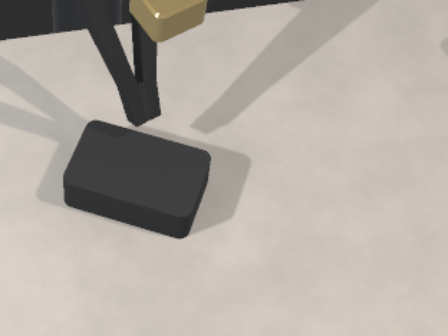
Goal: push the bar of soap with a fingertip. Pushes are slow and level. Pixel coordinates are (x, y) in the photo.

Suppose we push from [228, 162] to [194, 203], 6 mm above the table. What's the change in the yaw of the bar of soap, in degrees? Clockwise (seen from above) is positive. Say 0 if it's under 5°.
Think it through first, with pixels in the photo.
In the photo, it goes mostly down.
The center of mass is at [137, 178]. Projected to the push's height, it's at [136, 184].
The push's line passes right of the center of mass.
Pushing down, right of the center of mass, turns it clockwise.
Answer: 26
